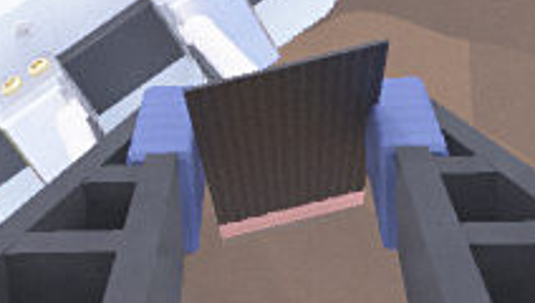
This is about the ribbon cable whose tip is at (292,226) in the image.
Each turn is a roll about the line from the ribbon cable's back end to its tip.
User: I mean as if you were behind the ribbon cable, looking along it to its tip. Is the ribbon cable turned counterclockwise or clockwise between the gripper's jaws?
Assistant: counterclockwise
